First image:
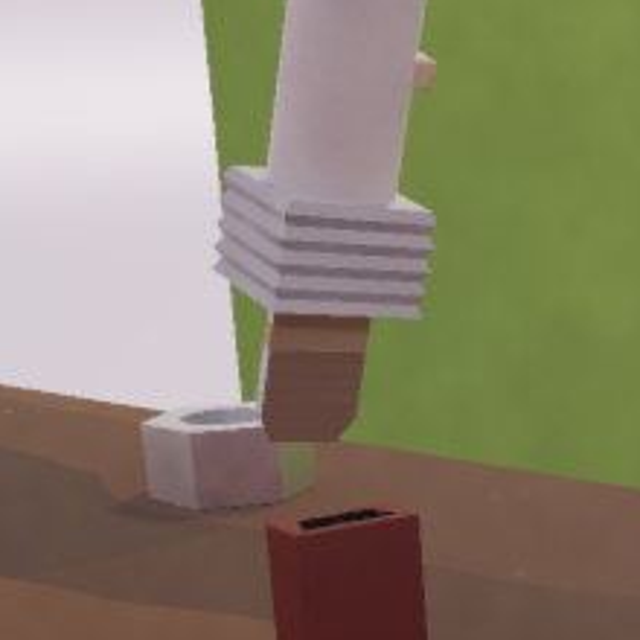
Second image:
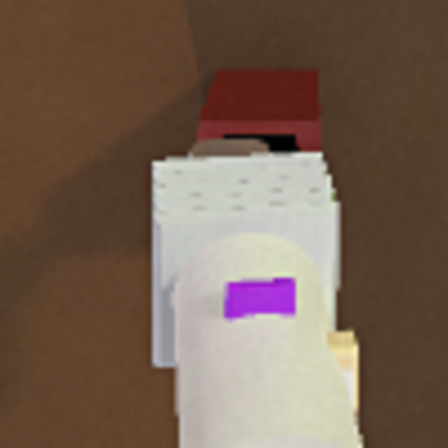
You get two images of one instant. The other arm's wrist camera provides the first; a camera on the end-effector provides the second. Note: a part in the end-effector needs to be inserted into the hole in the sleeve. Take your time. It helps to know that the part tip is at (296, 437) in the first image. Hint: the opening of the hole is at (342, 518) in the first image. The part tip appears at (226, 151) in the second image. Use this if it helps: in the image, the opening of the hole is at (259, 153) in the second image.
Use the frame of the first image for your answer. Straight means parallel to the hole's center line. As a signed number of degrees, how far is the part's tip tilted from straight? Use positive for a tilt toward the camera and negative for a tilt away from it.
-8°
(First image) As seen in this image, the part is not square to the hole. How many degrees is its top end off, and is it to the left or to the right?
12 degrees, to the right
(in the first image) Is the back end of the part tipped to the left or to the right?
right
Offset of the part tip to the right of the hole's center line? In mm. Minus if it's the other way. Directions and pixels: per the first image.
-4.5
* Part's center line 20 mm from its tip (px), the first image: (320, 269)
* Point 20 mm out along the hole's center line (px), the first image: (328, 349)
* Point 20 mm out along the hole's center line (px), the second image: (252, 199)
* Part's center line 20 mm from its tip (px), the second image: (240, 240)
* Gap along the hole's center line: 9.8 mm
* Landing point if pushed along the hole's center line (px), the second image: (231, 131)
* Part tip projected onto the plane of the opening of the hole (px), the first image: (304, 519)
